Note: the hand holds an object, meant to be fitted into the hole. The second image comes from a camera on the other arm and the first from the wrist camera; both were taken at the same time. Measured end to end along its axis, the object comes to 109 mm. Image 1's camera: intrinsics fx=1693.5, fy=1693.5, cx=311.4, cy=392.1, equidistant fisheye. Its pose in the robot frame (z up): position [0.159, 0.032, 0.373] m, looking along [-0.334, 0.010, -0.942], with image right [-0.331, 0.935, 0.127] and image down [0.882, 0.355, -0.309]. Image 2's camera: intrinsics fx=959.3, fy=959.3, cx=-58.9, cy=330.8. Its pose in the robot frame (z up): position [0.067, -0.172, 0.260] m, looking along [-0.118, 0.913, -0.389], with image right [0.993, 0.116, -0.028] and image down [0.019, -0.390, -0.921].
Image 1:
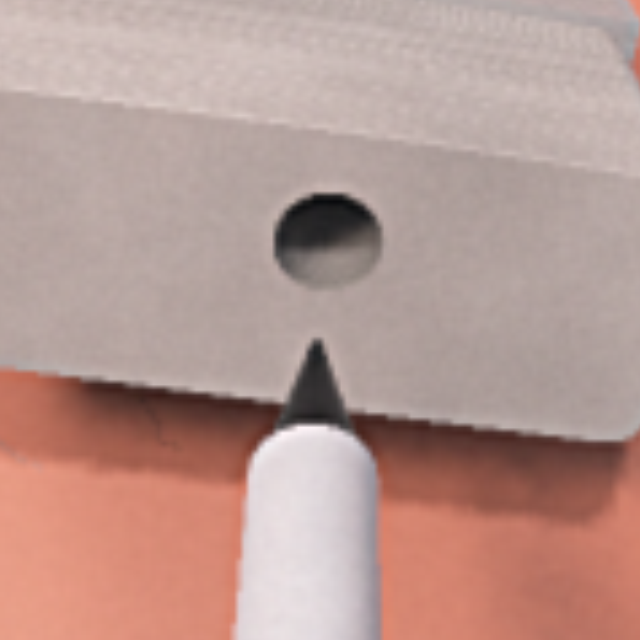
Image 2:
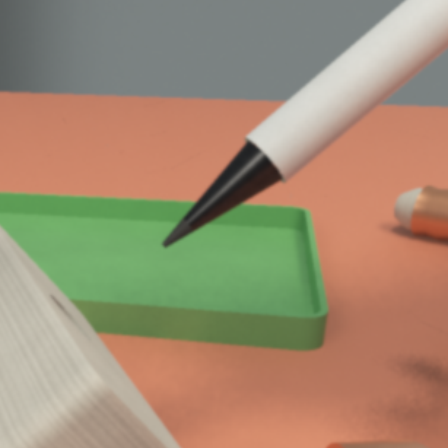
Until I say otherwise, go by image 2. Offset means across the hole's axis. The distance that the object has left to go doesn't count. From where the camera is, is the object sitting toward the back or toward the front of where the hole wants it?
front
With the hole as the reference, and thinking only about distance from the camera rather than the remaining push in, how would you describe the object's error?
Closer to the camera than the target
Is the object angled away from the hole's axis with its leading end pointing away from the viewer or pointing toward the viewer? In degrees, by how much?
2° away
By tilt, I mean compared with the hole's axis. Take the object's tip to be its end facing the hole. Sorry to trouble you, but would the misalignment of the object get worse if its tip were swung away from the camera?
Yes
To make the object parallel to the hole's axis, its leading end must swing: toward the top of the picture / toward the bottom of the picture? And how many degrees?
1° down
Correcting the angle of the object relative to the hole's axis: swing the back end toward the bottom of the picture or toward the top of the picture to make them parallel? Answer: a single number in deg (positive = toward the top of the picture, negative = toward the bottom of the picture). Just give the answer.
1
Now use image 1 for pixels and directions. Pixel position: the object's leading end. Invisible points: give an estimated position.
(316, 344)
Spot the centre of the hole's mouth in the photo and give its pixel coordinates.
(328, 242)
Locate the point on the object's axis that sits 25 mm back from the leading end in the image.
(313, 465)
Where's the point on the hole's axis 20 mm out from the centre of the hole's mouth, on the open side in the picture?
(332, 318)
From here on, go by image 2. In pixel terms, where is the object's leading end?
(163, 246)
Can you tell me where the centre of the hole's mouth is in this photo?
(70, 317)
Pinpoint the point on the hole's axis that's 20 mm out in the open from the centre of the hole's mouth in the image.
(139, 257)
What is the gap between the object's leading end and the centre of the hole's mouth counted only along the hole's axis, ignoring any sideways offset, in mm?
25.4
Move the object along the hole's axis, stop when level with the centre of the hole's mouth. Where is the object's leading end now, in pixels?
(75, 322)
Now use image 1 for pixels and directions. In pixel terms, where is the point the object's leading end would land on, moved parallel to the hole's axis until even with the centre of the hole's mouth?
(312, 245)
